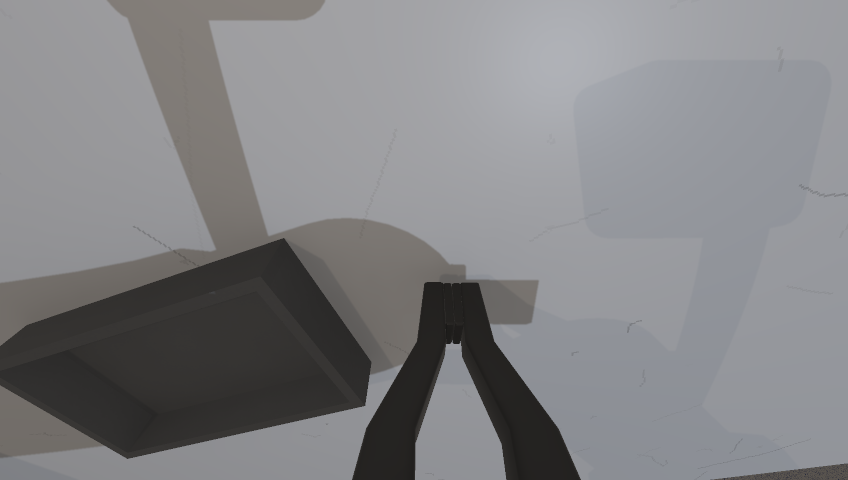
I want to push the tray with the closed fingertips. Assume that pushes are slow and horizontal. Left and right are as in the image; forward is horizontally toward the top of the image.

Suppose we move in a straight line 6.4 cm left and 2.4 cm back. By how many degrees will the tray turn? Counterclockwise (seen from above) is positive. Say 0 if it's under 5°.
0
